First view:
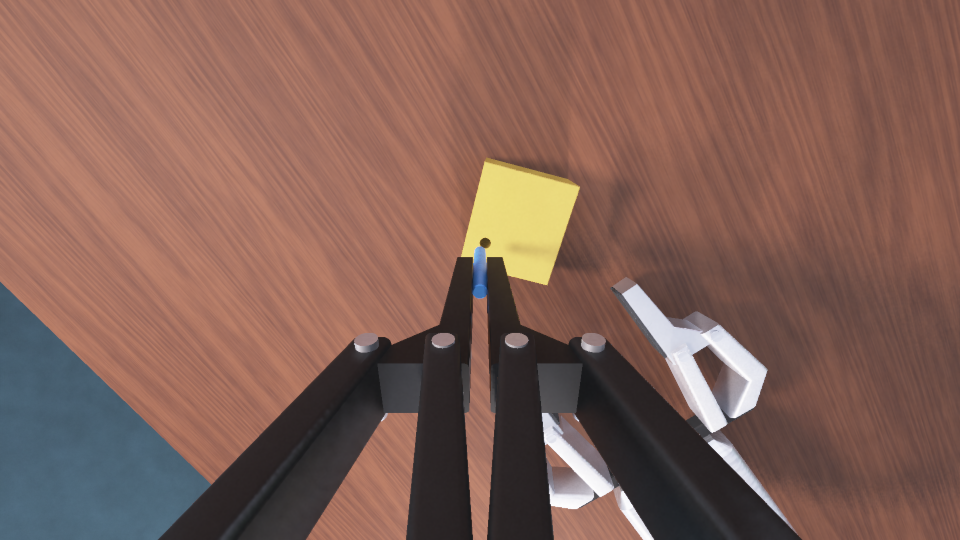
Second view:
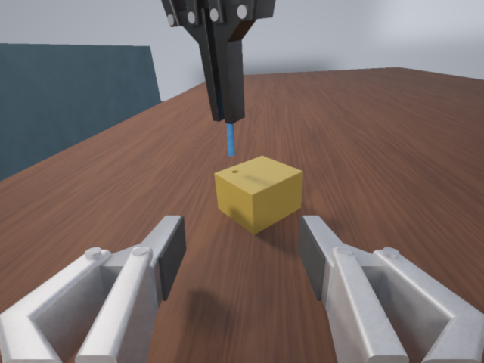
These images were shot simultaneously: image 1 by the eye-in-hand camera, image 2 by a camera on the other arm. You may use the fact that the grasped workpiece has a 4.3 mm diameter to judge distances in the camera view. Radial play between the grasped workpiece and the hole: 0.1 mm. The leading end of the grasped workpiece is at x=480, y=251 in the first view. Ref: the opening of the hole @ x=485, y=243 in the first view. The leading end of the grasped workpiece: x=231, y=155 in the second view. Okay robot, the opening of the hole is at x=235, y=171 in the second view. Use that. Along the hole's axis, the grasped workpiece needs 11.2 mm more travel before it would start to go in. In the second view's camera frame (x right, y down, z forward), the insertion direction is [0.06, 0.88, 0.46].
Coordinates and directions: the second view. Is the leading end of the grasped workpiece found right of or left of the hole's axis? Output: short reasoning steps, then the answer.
Tip at x=231, y=155, hole at x=235, y=171
Gap along the axis ≈ 11.2 mm
Pushed straight in, it lands at x=233, y=171
Its miss has a component of 2.3 px left
Scale that way ≈ 1.55 px/mm
Offset = 2.3 / 1.55 = 1.5 mm
Answer: left
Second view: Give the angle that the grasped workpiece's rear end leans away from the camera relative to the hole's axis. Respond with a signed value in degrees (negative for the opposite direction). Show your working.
If it were straight, the grasped workpiece would be seen about 69° from end-on
It's seen about 67° from end-on
Its rear end leans 69 - 67 = 2° closer to the camera, so its tip points farther from the camera
Answer: -2
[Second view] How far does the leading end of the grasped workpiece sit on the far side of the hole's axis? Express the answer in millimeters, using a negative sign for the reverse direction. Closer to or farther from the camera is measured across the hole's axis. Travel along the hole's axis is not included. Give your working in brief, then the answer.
The second view: tip at x=231, y=155, hole at x=235, y=171
The first view: tip at x=480, y=251, hole at x=485, y=243
Let g be the gap along the axis, d the offset away from the second view's camera, and s the offset to the right in the second view
s ≈ -1.5 mm
In the second view it looks 10.5 mm out along the axis: 0.9 g + 0.43 d = 10.5
In the first view it looks 3.4 mm out along the axis: 0.26 g - 0.67 d - 0.69 s = 3.4
Solving: g = 11.3 mm, d = 0.8 mm
Answer: 0.8
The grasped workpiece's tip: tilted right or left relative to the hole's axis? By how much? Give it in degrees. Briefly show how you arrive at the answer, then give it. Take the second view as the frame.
Tip at x=231, y=155
10 mm back along its center line: x=231, y=139
If it were straight, that would be at x=230, y=139
The difference has a component of 0.5 px right
At about 1.65 px/mm, that's 0.5 / 1.65 = 0.3 mm
Its rear end leans asin(0.3 / 10) = 2° that way, so its tip points left
Answer: left, 2°
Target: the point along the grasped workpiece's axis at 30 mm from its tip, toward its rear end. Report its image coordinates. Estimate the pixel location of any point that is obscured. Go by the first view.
x=480, y=279
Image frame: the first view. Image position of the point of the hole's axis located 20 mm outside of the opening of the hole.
x=483, y=258
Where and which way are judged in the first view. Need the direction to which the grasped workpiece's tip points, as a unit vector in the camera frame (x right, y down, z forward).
[0.00, -0.33, 0.94]
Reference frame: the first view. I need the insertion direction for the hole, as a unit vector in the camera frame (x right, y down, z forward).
[0.04, -0.33, 0.94]
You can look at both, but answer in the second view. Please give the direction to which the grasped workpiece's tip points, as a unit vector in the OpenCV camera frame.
[0.03, 0.87, 0.48]
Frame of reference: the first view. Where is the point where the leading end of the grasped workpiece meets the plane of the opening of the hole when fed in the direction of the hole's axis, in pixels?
x=481, y=243
